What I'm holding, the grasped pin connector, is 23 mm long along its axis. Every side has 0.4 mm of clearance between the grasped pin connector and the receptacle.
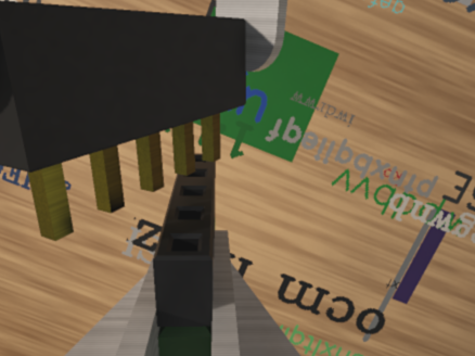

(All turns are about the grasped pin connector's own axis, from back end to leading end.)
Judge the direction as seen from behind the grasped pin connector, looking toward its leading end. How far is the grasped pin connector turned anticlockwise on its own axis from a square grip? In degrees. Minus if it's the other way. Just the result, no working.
9
